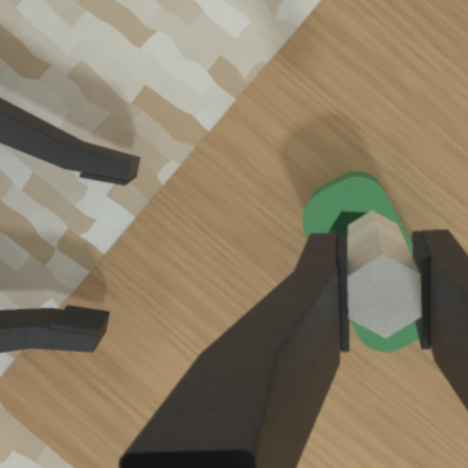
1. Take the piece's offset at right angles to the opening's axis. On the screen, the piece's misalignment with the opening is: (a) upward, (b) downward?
(a) upward

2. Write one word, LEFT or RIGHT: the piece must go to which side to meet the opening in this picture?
LEFT

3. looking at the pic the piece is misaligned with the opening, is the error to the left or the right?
to the right
